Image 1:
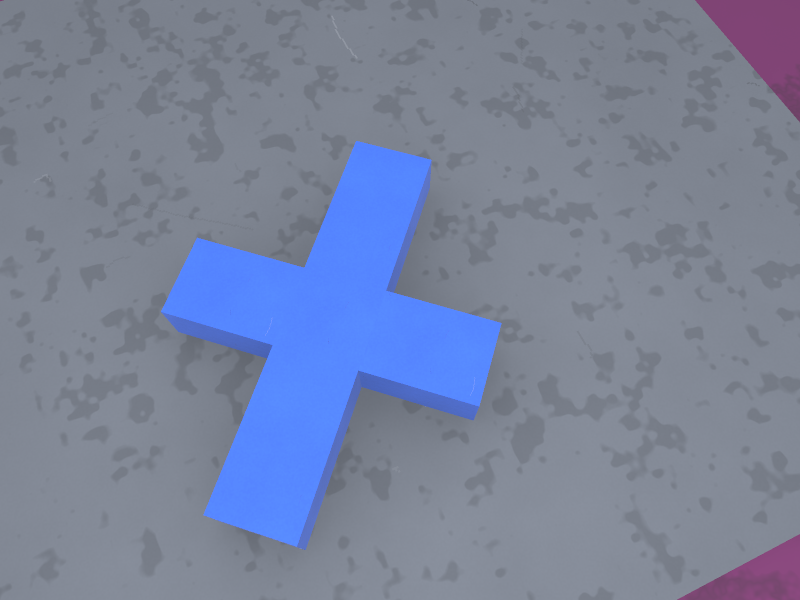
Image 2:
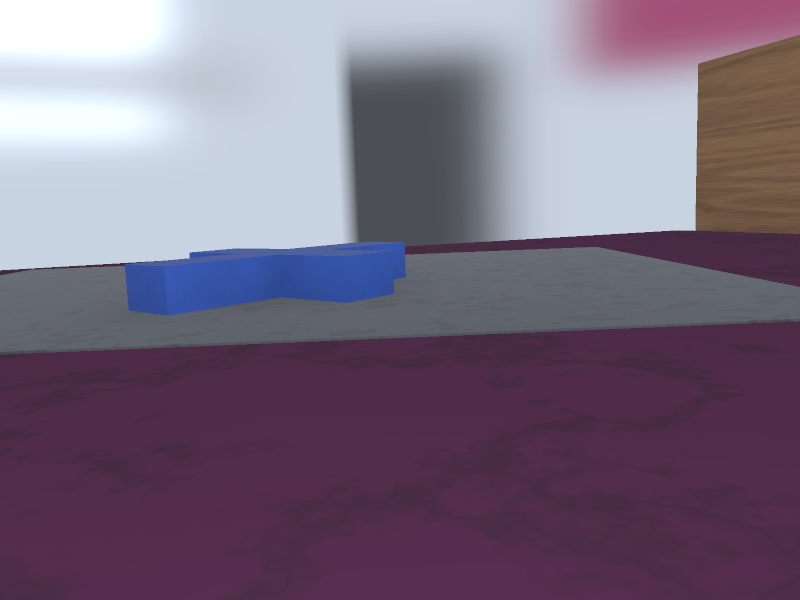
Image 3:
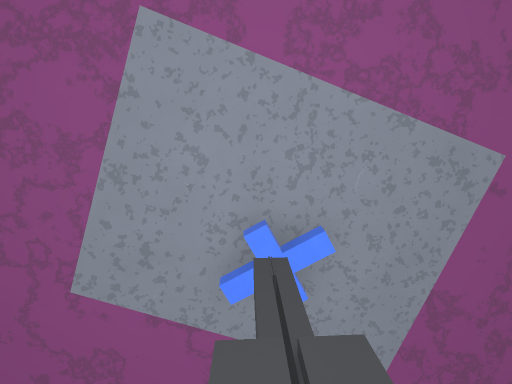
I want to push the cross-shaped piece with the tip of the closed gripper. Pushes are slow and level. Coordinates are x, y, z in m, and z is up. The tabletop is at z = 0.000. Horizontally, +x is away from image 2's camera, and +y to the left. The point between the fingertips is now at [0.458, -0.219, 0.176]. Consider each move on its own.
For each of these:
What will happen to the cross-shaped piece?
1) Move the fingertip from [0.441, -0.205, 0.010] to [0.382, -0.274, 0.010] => It slides along with almost no turn.
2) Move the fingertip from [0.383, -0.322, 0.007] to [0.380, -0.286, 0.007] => It slides, and turns clockwise by about 10° (seen from above).
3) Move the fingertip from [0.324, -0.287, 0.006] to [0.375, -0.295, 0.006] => It slides, and turns counterclockwise by about 25° (seen from above).
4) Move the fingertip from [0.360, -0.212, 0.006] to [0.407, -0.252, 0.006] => It slides, and turns clockwise by about 20° (seen from above).
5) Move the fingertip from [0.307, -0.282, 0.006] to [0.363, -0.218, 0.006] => It slides, and turns clockwise by about 35° (seen from above).
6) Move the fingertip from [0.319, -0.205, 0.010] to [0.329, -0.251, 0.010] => It slides, and turns counterclockwise by about 15° (seen from above).
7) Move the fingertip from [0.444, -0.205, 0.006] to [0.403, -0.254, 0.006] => It slides along with almost no turn.
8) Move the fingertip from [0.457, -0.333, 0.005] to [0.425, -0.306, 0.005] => It slides along with almost no turn.
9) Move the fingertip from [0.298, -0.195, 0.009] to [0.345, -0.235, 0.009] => It slides along with almost no turn.
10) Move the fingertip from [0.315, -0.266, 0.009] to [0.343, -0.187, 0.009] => It slides, and turns clockwise by about 25° (seen from above).
